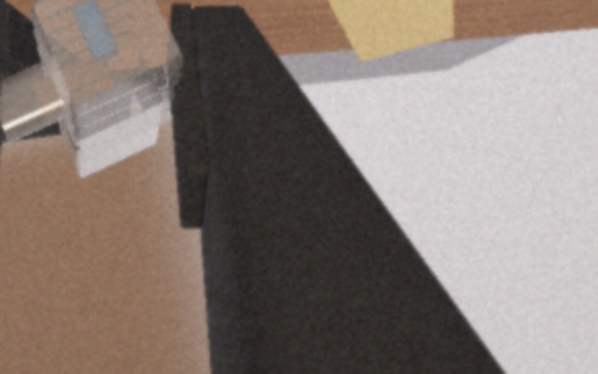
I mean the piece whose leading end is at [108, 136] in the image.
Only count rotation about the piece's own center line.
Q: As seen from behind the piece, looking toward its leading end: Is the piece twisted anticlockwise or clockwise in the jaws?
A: anticlockwise

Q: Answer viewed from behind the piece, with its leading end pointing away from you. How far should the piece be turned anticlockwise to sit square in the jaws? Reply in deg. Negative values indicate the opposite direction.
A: -24

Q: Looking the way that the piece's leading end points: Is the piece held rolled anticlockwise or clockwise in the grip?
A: anticlockwise
